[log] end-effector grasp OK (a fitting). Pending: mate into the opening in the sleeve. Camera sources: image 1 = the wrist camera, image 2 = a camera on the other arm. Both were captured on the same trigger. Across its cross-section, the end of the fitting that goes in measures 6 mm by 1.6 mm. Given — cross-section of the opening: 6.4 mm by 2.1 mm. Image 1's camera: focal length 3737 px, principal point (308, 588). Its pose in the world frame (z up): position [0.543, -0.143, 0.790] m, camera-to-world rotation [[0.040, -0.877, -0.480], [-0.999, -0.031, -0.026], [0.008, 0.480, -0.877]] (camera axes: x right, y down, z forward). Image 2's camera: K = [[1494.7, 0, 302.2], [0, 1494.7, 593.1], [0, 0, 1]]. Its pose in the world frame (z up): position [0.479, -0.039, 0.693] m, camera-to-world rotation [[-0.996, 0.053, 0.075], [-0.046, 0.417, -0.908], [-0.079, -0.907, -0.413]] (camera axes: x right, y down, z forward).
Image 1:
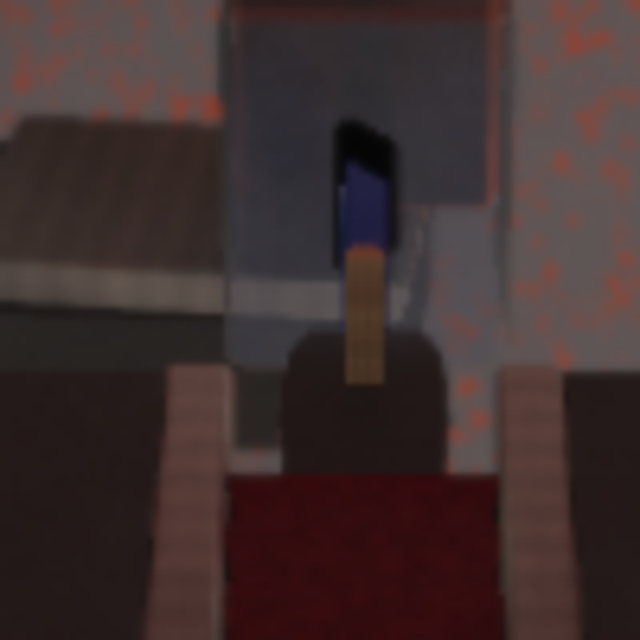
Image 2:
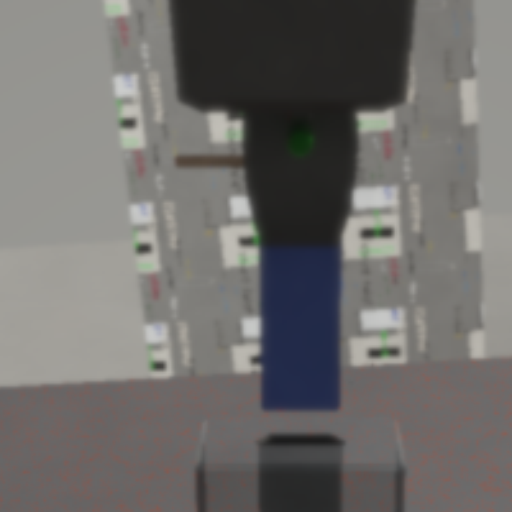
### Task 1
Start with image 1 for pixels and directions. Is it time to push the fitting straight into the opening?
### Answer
Yes. It's lined up and straight, so slide it straight in.
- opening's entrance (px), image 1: (366, 198)
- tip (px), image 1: (365, 229)
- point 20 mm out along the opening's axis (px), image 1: (364, 467)
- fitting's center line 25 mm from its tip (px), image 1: (364, 589)
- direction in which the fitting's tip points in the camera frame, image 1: [0.02, -0.55, 0.84]
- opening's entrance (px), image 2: (300, 439)
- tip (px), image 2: (300, 407)
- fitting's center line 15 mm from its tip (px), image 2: (300, 207)
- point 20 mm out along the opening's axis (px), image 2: (300, 172)
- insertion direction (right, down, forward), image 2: [0.00, 0.90, 0.44]
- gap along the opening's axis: 3 mm
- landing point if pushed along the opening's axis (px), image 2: (300, 439)
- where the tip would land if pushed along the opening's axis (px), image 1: (366, 198)
